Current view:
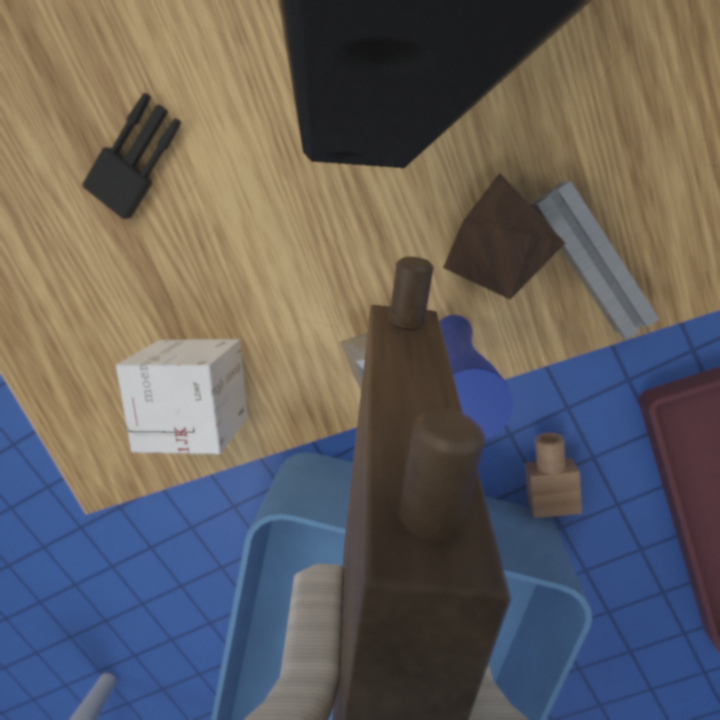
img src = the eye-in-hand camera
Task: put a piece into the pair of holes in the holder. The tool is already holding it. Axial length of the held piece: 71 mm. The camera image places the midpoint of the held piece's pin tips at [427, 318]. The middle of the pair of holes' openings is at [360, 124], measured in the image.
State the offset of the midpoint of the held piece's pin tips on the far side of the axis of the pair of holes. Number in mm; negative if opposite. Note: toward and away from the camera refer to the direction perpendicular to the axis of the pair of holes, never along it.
-1.6
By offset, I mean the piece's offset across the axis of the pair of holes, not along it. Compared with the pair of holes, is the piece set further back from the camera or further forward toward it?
Further forward
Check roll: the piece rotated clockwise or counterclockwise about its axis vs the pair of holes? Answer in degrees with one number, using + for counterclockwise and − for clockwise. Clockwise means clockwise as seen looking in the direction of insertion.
5
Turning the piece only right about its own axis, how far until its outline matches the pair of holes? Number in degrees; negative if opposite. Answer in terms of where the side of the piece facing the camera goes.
5
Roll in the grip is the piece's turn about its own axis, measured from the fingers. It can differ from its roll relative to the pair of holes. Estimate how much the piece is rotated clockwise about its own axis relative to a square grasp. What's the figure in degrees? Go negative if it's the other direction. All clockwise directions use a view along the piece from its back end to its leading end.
-1
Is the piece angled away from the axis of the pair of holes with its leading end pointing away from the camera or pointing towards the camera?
Towards
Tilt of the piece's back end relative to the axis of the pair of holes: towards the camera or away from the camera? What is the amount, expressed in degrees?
Away, 16°
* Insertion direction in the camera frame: [0.06, -0.98, -0.21]
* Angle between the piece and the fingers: 92°
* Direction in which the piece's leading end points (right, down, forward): [0.09, -0.87, -0.48]
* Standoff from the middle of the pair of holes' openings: 21.2 mm
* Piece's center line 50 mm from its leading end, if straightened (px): [397, 680]
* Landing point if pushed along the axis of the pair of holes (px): [443, 125]
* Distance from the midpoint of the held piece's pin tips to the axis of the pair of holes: 9.3 mm
